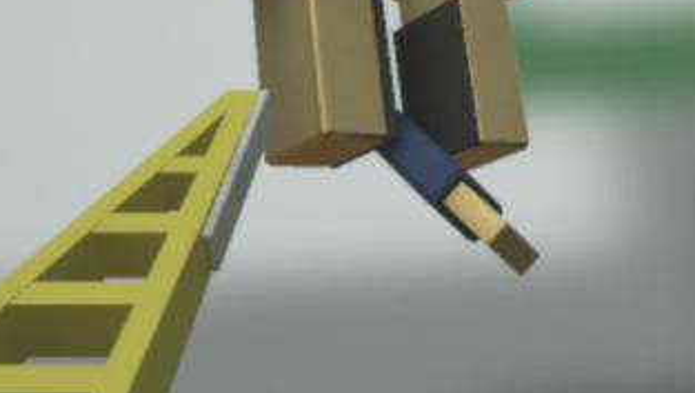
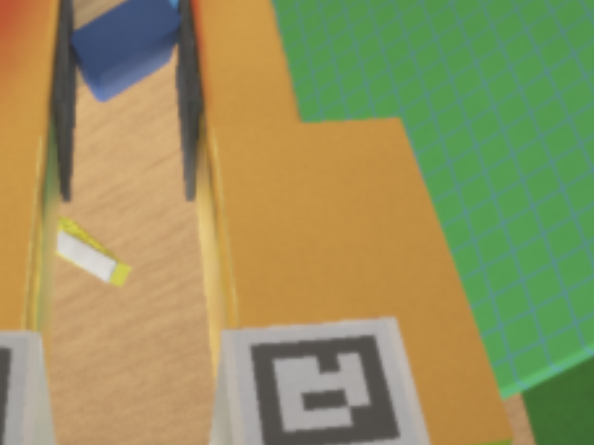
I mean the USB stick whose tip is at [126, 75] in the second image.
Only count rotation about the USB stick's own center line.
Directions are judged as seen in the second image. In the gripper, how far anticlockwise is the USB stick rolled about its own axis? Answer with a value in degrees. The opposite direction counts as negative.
31.1
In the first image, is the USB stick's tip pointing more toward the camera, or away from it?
Toward
